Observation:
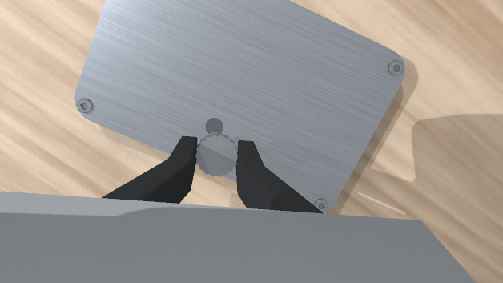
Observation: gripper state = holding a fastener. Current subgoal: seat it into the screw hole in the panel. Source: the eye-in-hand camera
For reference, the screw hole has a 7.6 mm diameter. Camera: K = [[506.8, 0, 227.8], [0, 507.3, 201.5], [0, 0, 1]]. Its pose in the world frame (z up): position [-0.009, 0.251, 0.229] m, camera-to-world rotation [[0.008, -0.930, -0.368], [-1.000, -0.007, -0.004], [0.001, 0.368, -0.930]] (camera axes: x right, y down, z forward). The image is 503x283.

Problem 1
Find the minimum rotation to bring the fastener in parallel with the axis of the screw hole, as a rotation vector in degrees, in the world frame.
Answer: [-4, -3, 0]
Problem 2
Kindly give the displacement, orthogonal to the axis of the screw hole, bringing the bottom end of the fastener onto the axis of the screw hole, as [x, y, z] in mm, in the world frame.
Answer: [0.9, 0.2, 0.0]
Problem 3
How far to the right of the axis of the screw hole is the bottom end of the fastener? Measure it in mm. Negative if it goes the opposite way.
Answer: 0.2
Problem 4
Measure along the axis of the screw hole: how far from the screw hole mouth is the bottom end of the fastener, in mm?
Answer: Unclear from nearly end-on: about 10 to 33 mm. A side view would settle it.
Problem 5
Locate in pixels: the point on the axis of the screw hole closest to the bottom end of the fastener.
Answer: (213, 137)
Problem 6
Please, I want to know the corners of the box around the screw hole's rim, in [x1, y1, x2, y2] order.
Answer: [205, 117, 223, 135]
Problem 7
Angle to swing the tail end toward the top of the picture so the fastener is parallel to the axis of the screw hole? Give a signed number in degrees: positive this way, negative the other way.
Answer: -3
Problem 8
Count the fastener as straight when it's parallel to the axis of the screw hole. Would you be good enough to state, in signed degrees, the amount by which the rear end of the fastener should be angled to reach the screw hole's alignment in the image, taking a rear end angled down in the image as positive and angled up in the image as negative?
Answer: +3°
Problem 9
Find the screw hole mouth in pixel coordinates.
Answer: (214, 126)
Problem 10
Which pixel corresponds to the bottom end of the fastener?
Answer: (213, 139)
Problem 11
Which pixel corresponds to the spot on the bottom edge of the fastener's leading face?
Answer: (213, 147)
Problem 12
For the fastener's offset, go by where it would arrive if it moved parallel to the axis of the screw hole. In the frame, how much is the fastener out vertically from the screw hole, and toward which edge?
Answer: 0.9 mm, toward the bottom edge
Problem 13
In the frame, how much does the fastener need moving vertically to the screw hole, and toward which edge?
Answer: 0.9 mm, toward the top edge
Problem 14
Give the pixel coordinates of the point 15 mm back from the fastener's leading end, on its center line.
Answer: (215, 147)
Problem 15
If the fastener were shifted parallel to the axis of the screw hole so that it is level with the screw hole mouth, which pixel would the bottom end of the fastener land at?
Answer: (214, 128)
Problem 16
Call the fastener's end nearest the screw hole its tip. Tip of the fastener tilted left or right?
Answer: Left
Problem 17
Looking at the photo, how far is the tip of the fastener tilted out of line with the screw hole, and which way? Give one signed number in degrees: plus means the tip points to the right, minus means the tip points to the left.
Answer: -4°
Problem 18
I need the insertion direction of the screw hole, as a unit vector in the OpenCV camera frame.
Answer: [0.00, -0.37, 0.93]
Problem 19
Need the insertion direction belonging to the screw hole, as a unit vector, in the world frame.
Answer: [0.00, 0.00, -1.00]
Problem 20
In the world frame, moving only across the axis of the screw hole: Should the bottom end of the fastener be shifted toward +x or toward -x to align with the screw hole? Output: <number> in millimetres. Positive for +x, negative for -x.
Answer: 0.9
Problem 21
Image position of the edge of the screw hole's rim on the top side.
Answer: (214, 117)
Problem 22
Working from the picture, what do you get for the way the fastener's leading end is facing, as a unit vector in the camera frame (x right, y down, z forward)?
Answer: [-0.07, -0.31, 0.95]
